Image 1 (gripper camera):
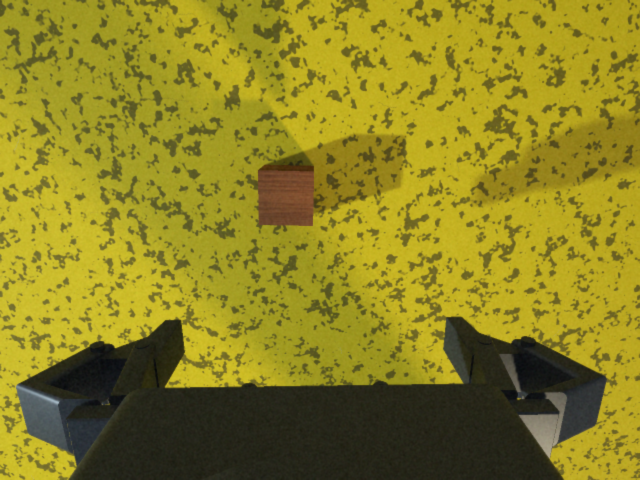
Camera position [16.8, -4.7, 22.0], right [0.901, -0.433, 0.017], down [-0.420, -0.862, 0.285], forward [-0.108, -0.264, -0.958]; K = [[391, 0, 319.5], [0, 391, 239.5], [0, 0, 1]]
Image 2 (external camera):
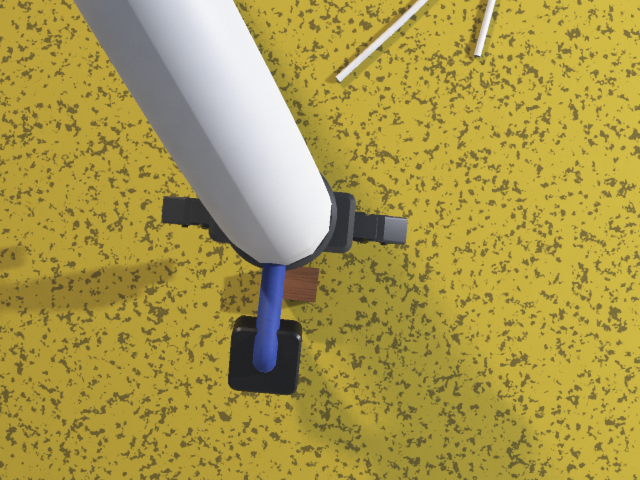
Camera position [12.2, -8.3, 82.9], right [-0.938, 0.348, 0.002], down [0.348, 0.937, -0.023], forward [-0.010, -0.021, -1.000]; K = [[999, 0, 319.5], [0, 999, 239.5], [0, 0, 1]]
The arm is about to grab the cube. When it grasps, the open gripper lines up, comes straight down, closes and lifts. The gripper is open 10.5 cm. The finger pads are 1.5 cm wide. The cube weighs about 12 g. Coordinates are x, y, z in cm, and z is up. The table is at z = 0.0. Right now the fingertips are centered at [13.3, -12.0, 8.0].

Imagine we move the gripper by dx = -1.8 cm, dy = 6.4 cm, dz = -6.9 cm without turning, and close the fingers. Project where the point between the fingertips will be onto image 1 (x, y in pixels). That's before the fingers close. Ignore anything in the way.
[230, 185]

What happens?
It's held firmly, and lifts cleanly.

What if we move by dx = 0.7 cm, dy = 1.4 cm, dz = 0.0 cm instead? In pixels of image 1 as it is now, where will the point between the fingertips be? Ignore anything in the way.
[316, 299]
